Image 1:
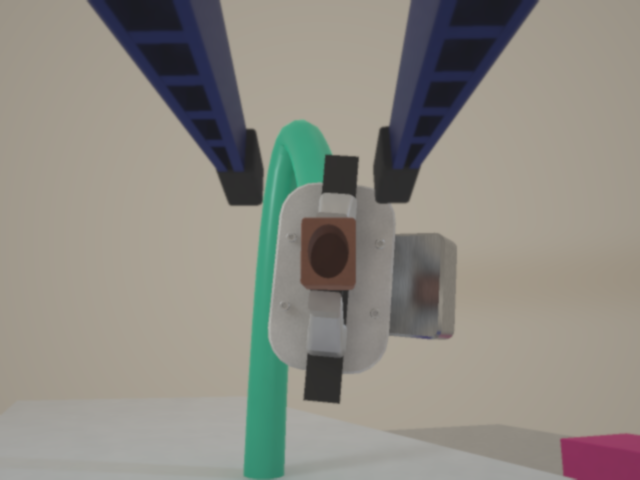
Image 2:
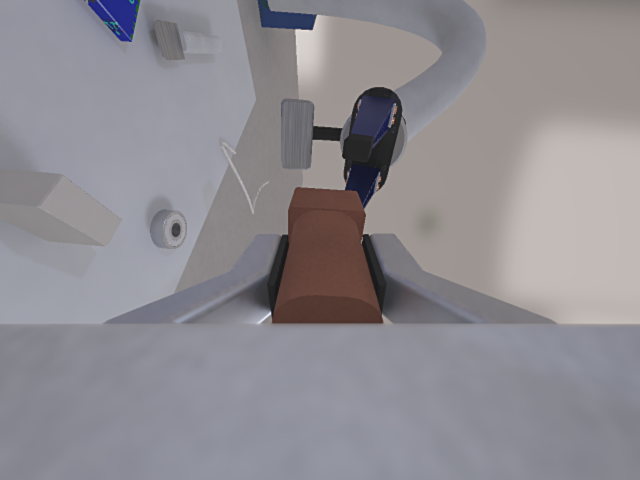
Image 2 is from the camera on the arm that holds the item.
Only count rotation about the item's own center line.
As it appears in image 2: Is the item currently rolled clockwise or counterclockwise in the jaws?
Clockwise
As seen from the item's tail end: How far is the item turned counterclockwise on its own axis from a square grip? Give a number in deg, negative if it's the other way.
-4
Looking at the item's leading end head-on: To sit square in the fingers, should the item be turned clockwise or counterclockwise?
Clockwise
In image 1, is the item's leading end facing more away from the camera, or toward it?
Toward
